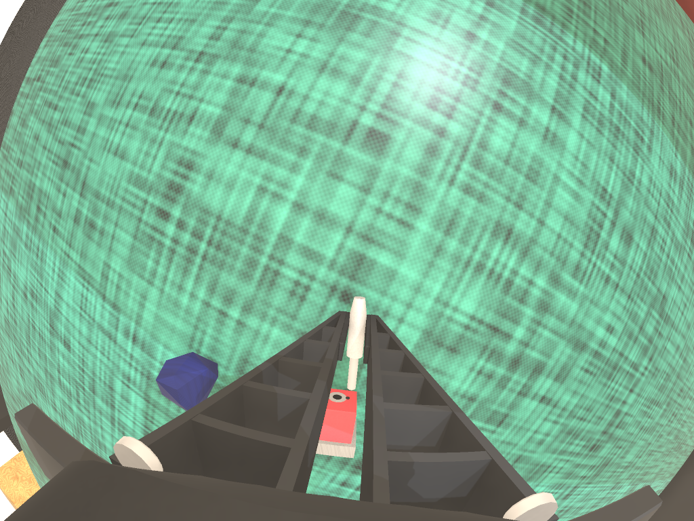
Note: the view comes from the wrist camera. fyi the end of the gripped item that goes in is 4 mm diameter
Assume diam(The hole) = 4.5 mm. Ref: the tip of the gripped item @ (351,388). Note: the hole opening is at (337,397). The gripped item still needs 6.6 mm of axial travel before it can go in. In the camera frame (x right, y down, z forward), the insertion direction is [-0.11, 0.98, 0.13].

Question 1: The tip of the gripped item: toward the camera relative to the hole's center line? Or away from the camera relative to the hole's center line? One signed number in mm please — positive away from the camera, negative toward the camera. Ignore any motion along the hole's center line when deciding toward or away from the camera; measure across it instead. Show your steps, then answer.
Tip at (351,388), hole at (337,397)
Gap along the axis ≈ 6.6 mm
Pushed straight in, it lands at (349,399)
Its miss has a component of 1.1 px toward the camera
Scale that way ≈ 1.13 px/mm
Offset = 1.1 / 1.13 = 1.0 mm
Answer: -1.0
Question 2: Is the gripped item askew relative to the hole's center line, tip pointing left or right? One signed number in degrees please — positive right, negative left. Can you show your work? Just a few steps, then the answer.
Tip at (351,388)
30 mm back along its center line: (356,330)
If it were straight, that would be at (359,331)
The difference has a component of 2.9 px left
At about 2.28 px/mm, that's 2.9 / 2.28 = 1.3 mm
Its tail end leans asin(1.3 / 30) = 2° that way, so its tip points right
Answer: 2
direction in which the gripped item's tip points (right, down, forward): [-0.07, 0.99, 0.11]
